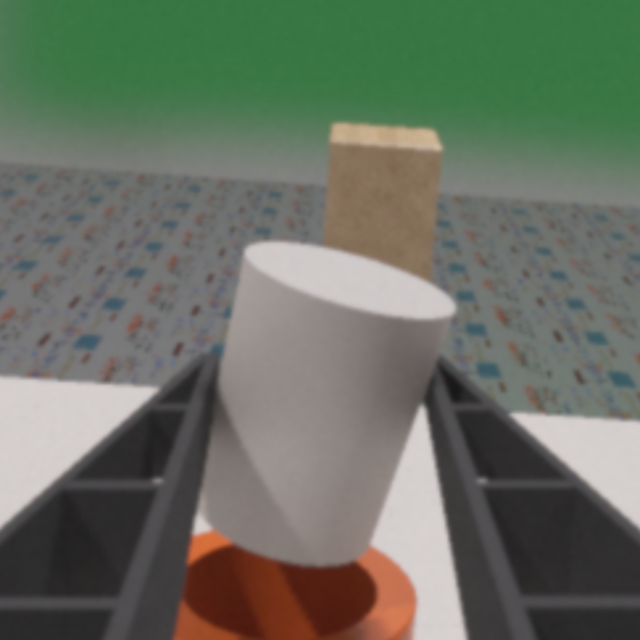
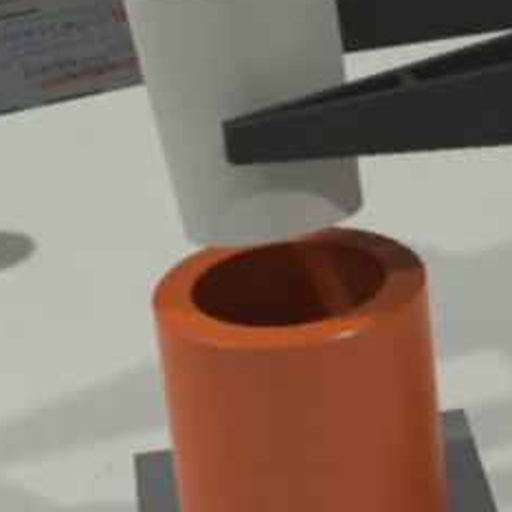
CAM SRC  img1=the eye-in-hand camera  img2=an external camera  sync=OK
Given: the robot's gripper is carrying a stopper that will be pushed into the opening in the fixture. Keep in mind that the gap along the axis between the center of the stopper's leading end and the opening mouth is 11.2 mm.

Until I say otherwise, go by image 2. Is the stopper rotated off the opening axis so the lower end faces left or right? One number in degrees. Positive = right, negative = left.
4
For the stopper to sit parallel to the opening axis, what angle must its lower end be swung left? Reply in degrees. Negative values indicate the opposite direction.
4
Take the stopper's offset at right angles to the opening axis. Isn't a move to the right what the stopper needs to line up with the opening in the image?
Yes
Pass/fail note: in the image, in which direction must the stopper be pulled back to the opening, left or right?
Right
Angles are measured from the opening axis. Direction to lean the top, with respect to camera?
Toward the camera.
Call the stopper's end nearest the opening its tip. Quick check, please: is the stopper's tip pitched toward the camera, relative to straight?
Yes
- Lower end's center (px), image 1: (283, 517)
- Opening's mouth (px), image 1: (279, 586)
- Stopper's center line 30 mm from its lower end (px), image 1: (333, 338)
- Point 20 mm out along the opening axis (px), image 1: (286, 468)
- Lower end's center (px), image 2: (274, 219)
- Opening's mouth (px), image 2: (288, 282)
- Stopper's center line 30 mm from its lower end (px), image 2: (236, 31)
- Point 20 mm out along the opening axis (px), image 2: (274, 165)
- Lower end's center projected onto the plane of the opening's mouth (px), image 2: (282, 284)
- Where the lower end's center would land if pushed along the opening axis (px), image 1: (279, 582)
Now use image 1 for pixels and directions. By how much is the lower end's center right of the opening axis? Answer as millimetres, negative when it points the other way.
0.0
